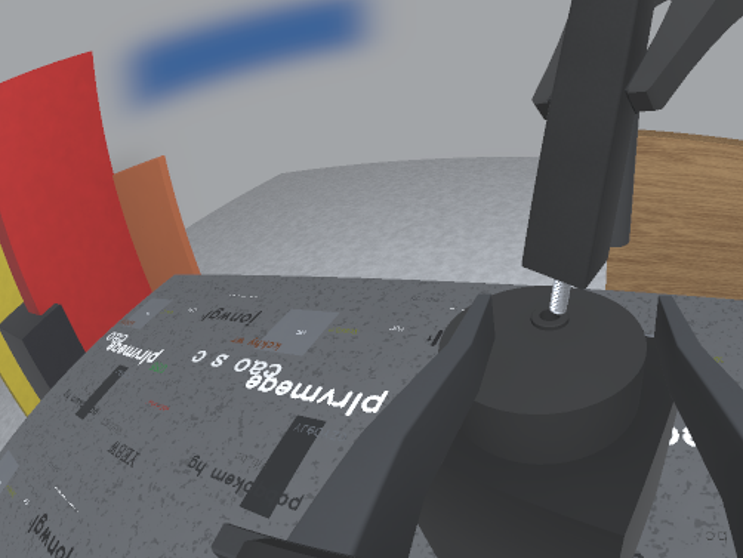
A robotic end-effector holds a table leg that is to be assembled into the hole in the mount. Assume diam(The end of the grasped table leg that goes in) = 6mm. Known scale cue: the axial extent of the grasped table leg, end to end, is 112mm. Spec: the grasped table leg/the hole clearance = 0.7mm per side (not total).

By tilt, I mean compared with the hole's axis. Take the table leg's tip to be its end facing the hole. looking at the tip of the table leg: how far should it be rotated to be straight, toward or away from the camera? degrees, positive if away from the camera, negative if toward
-7°

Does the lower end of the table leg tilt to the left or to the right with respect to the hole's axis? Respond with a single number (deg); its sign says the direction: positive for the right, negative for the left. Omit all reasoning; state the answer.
-8

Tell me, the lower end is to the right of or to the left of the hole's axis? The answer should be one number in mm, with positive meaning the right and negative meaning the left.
+3

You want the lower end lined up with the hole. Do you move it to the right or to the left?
Left
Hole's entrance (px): [549, 315]
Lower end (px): [557, 309]
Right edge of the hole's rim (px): [560, 314]
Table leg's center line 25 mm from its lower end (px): [568, 247]
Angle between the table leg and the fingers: 58°
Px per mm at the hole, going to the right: 2.8
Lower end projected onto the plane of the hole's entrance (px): [557, 319]
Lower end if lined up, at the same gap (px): [549, 304]
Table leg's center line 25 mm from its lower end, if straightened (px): [556, 242]
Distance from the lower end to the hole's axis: 4 mm
